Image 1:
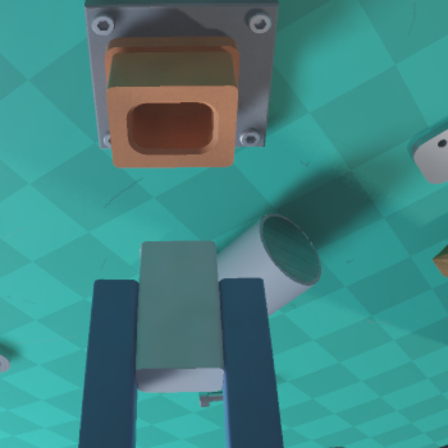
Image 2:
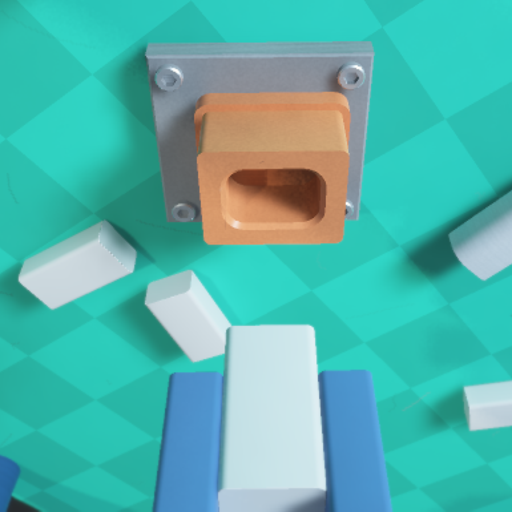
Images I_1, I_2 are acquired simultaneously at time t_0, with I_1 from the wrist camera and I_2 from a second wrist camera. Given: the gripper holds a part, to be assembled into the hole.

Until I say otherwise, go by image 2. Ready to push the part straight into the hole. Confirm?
Yes. It's lined up and straight, so guide it straight in.
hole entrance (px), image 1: (172, 129)
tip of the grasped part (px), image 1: (178, 255)
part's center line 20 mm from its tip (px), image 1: (179, 330)
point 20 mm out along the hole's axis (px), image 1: (172, 178)
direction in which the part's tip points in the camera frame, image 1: [-0.01, -0.62, 0.78]
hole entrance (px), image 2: (273, 200)
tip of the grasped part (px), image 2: (270, 342)
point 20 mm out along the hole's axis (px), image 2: (274, 257)
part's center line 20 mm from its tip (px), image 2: (271, 436)
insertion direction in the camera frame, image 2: [-0.01, -0.62, 0.78]
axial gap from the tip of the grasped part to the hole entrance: 44 mm
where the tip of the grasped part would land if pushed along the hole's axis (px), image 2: (268, 197)
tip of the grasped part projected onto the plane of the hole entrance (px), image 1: (177, 131)

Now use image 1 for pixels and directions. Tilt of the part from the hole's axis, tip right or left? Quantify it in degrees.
0°
